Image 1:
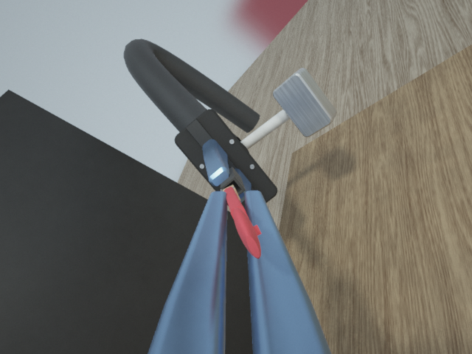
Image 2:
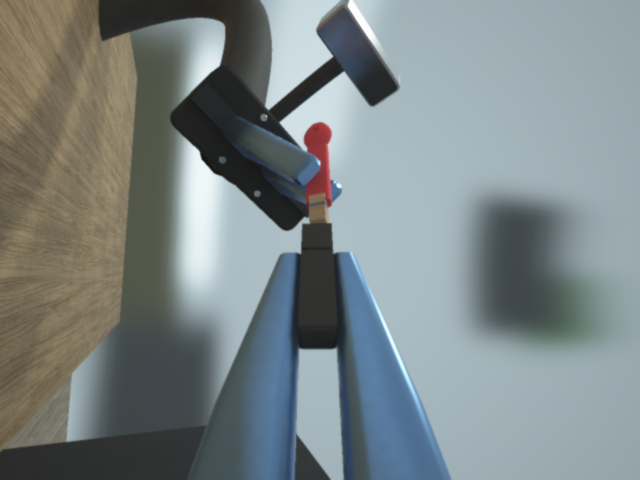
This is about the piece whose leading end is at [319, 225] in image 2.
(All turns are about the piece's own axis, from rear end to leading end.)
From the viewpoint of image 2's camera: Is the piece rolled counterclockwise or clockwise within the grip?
Clockwise
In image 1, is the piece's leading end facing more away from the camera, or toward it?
Away
